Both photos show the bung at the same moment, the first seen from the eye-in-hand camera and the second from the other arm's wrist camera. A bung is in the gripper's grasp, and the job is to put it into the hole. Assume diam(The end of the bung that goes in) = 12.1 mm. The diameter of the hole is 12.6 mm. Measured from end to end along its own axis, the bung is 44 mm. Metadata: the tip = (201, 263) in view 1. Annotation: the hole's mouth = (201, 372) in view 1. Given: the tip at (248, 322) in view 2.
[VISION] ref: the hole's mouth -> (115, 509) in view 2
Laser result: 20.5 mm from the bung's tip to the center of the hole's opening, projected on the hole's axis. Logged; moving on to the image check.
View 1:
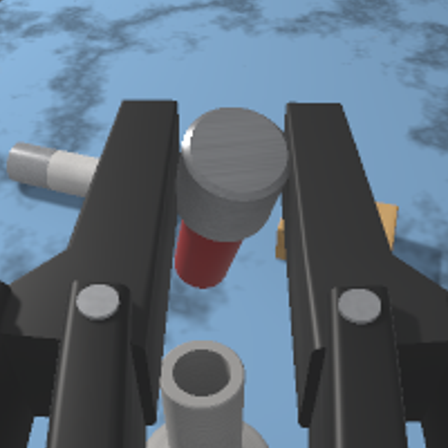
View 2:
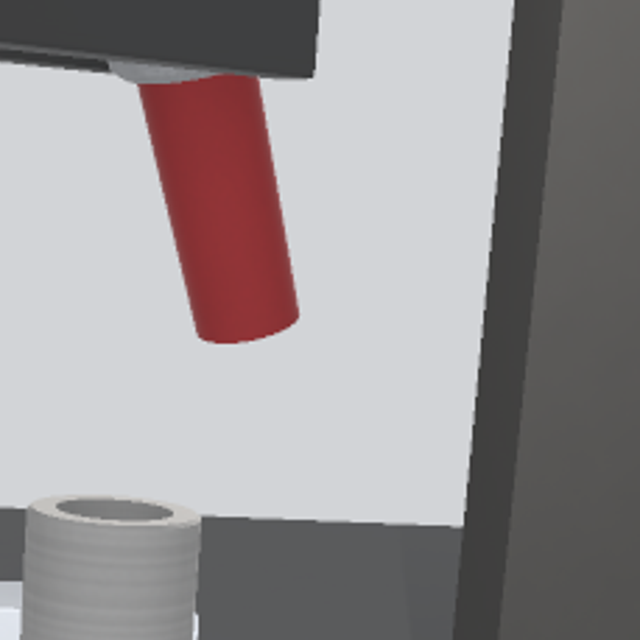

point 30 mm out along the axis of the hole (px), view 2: (132, 224)
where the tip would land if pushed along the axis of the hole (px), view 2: (234, 510)
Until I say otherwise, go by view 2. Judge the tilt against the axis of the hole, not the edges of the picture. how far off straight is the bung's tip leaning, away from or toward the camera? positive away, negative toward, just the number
+16°
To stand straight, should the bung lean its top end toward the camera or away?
away
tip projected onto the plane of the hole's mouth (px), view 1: (203, 323)
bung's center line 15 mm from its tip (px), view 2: (220, 188)
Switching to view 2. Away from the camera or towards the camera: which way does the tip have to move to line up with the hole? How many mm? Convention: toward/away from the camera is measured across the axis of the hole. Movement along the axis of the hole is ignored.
towards, 4.9 mm
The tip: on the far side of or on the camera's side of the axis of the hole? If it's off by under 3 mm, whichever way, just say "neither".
far side
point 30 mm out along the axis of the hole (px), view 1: (198, 282)
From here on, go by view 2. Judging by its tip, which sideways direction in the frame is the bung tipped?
Right
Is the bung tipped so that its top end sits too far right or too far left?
left
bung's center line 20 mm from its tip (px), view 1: (215, 221)
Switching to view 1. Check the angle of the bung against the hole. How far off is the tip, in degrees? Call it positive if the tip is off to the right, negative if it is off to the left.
-8°
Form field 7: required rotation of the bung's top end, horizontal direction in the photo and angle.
Left, 8°
